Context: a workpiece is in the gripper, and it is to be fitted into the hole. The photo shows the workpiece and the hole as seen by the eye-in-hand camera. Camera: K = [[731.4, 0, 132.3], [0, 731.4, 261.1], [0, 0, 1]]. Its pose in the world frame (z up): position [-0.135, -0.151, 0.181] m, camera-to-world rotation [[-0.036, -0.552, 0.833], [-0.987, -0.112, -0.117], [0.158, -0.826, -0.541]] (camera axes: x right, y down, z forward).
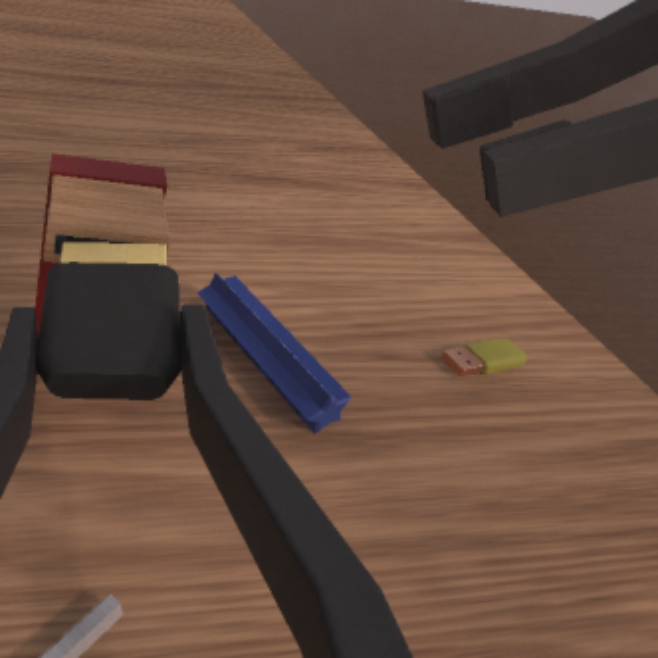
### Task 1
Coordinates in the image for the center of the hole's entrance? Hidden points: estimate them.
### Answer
(106, 250)
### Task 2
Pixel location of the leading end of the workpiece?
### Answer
(114, 251)
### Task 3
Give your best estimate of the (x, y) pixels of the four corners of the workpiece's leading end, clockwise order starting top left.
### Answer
(62, 241), (166, 243), (165, 260), (64, 258)
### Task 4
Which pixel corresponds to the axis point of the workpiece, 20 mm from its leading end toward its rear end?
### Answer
(111, 304)
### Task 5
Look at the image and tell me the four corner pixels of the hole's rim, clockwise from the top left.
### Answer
(56, 234), (159, 246), (155, 265), (53, 254)
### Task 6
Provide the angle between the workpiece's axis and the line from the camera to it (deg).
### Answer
42
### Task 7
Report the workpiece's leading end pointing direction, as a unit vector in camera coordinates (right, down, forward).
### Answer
[0.02, -0.68, 0.73]
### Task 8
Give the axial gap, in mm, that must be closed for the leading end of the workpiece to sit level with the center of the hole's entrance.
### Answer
1 mm
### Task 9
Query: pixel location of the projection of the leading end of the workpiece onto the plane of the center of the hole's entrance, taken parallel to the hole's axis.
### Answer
(114, 248)
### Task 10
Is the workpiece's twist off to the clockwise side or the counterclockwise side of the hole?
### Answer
counterclockwise
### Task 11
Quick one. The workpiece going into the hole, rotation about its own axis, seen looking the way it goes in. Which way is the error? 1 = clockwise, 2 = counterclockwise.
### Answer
2
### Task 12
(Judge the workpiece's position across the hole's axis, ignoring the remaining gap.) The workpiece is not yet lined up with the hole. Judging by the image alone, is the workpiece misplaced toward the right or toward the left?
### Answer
Toward the right
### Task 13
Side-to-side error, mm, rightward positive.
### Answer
2 mm
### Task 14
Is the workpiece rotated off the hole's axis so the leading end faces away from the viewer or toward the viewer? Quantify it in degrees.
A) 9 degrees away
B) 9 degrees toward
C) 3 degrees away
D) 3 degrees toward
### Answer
B
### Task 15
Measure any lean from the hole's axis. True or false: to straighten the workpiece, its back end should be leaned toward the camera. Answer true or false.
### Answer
true
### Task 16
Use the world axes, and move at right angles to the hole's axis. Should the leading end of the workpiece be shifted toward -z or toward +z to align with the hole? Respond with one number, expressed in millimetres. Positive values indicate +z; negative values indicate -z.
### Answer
-1
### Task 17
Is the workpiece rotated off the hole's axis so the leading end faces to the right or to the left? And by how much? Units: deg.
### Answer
3 degrees right
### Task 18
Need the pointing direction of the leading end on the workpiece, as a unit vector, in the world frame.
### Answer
[0.99, -0.03, 0.17]
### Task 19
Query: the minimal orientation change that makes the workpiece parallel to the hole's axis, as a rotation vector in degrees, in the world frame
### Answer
[0, 10, 2]
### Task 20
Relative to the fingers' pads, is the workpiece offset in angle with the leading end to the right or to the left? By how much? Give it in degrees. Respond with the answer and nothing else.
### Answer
3 degrees right
